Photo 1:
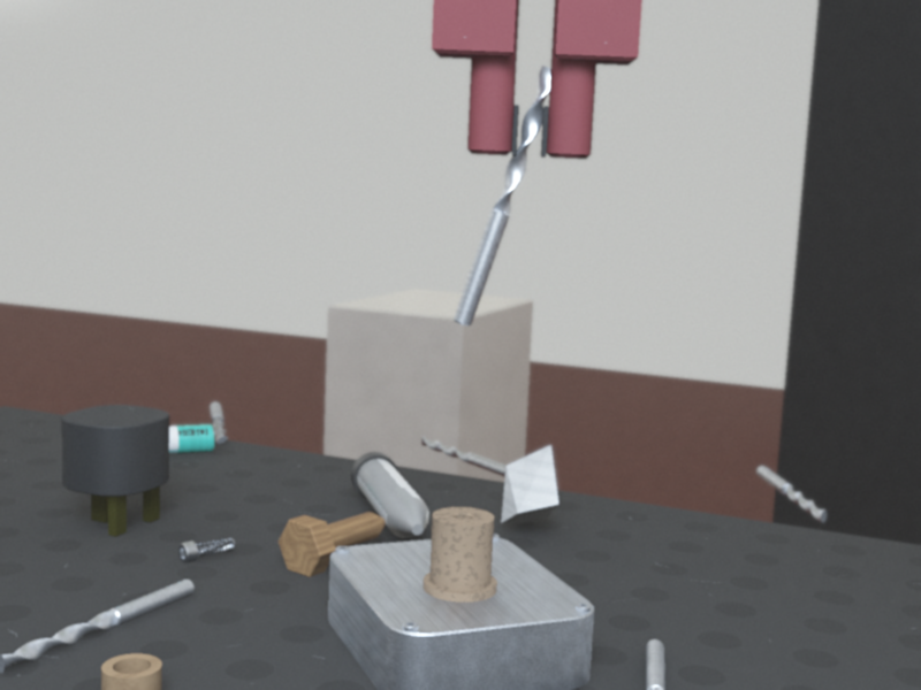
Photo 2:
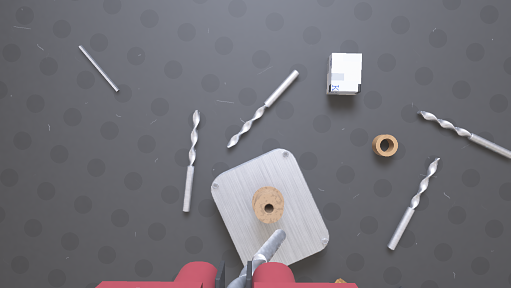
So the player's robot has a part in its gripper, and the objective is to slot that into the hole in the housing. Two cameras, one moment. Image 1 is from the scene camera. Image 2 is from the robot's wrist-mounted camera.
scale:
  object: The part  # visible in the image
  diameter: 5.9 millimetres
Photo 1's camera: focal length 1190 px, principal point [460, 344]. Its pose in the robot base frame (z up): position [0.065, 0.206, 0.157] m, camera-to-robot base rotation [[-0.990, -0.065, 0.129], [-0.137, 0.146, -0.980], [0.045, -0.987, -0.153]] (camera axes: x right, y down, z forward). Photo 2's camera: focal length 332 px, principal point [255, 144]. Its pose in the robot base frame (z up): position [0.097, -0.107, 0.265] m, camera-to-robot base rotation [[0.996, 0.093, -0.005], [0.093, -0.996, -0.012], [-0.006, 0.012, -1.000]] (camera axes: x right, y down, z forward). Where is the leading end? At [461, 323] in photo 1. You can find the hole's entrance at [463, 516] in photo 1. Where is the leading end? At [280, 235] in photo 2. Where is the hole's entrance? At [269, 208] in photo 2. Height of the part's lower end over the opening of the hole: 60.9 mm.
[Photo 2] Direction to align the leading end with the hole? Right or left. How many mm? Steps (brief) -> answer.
Leading end at [280, 235], hole at [269, 208]
Gap along the axis ≈ 60.9 mm
Pushed straight in, it lands at [273, 208]
Its miss has a component of 4.8 px right
Scale that way ≈ 1.52 px/mm
Offset = 4.8 / 1.52 = 3.2 mm
So: Left, 3.2 mm
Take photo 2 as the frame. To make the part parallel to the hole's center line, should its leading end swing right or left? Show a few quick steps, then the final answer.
Leading end at [280, 235]
50 mm back along its center line: [247, 277]
If it were straight, that would be at [290, 279]
The difference has a component of 43.4 px left
At about 3.05 px/mm, that's 43.4 / 3.05 = 14.2 mm
Its back end leans asin(14.2 / 50) = 16° that way, so its leading end points right
So: Left
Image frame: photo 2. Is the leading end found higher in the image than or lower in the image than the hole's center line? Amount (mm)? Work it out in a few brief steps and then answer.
Leading end at [280, 235], hole at [269, 208]
Gap along the axis ≈ 60.9 mm
Pushed straight in, it lands at [273, 208]
Its miss has a component of 0.2 px up in the image
Scale that way ≈ 1.52 px/mm
Offset = 0.2 / 1.52 = 0.1 mm
So: Higher, 0.1 mm
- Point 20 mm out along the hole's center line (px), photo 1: [466, 454]
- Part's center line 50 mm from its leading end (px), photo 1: [516, 167]
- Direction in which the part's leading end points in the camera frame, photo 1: [-0.33, 0.93, 0.15]
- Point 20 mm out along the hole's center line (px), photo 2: [270, 215]
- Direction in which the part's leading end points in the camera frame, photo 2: [0.29, -0.02, 0.96]
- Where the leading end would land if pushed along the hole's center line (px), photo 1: [453, 515]
